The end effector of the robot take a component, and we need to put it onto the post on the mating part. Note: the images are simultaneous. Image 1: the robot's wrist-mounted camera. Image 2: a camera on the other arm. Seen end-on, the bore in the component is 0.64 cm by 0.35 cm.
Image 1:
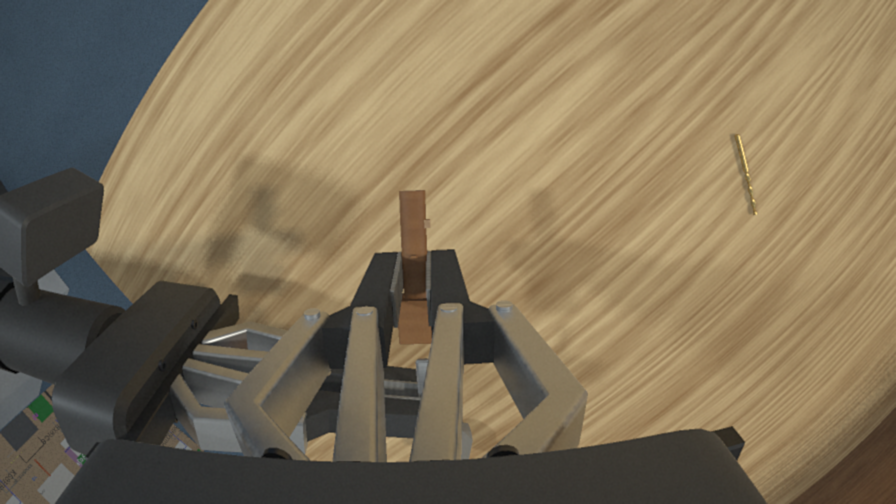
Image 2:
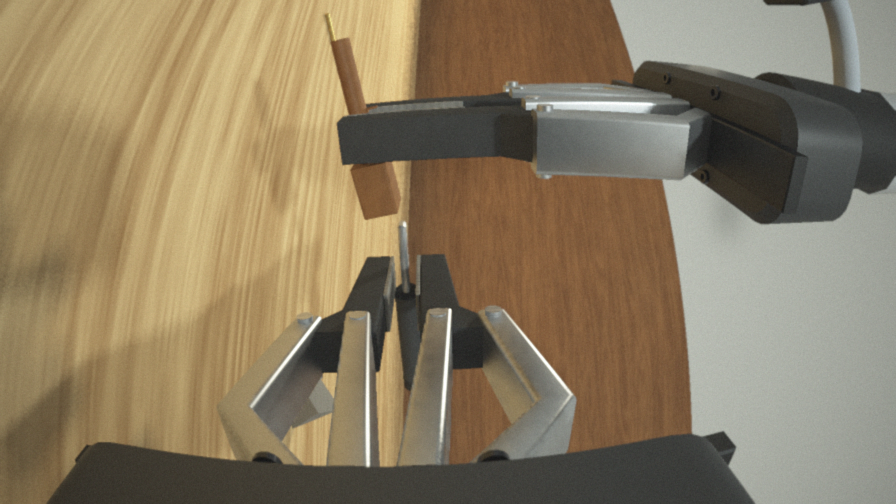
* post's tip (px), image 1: (422, 359)
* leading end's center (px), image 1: (418, 338)
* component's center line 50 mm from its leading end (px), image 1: (412, 215)
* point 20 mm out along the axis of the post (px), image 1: (419, 316)
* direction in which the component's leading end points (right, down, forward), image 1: [0.03, 0.98, 0.19]
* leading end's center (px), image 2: (383, 209)
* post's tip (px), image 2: (401, 223)
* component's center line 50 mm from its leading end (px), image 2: (346, 68)
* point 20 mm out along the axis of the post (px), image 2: (397, 169)
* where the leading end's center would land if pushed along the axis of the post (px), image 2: (385, 225)
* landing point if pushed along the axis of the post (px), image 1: (419, 351)

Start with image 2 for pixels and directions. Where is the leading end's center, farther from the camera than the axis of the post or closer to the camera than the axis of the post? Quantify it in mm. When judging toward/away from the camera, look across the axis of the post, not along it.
closer, 0.8 mm

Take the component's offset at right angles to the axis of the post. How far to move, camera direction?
0.8 mm away from the camera.

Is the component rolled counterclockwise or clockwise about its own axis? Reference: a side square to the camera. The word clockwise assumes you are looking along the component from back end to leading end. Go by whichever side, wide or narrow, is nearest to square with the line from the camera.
clockwise

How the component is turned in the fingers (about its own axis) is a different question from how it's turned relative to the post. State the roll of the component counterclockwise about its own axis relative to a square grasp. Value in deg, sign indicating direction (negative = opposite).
-1

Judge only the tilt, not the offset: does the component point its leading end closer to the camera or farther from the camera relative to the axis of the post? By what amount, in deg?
closer, 2°

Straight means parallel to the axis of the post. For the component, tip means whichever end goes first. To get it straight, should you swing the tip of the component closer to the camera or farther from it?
farther

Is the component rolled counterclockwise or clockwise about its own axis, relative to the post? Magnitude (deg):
0°

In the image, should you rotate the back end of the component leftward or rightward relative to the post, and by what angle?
Rightward, 10°
